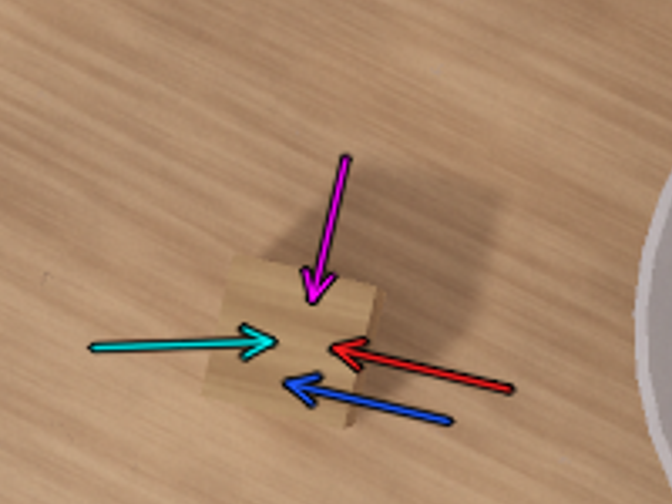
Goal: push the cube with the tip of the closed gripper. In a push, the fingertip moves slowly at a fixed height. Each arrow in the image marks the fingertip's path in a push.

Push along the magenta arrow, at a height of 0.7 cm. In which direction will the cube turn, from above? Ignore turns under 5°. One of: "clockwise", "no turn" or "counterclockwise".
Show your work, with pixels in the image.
The push goes from [345, 158] to [312, 299].
In the image, it goes mostly down.
The center of mass is at [296, 342]. Projected to the push's height, it's at [301, 342].
The push's line passes through the center of mass.
Pushing down, through the center of mass, slides it with almost no turn.
Answer: no turn
